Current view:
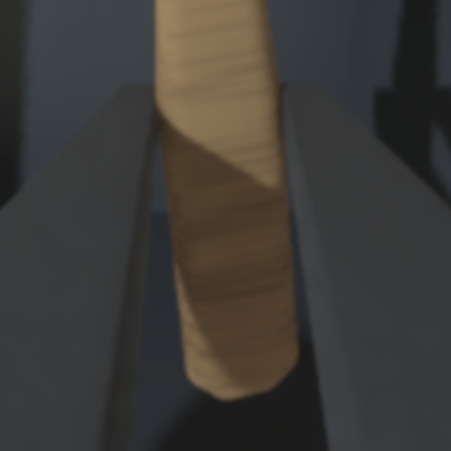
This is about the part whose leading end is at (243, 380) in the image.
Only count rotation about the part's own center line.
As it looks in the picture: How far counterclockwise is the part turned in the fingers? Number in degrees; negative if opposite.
11
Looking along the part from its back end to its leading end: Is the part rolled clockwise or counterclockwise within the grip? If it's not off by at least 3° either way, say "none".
Counterclockwise
